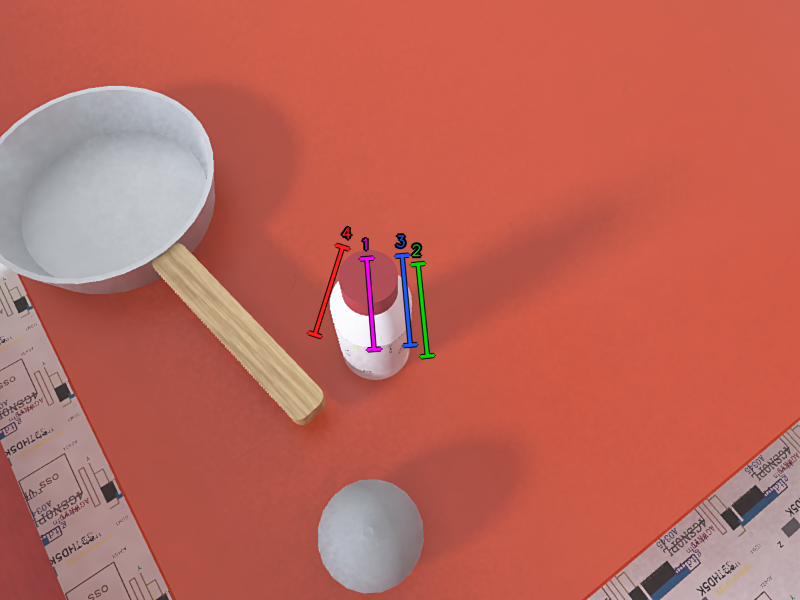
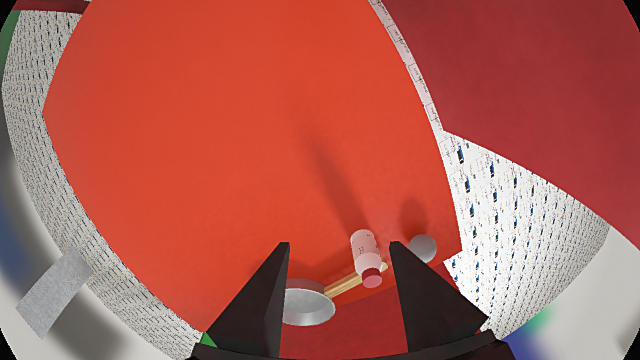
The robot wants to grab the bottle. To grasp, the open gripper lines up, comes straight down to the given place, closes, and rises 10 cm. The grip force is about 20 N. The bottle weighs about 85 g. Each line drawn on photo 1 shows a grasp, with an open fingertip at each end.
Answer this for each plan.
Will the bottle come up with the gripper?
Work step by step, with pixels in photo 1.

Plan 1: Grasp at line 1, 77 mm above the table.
Open fingertips: (366, 258) and (374, 349)
Way in: clear.
The fingers overlap it by 25 mm from their tips.
Width at the pads: 35 mm
Once gripped, the pads press on it about 30° from head-on.
Weight: about 85 g
Center of mass: (373, 320), 0 mm horizontally from the middle of where it's gripped
The pads can hold that.
Answer: Yes
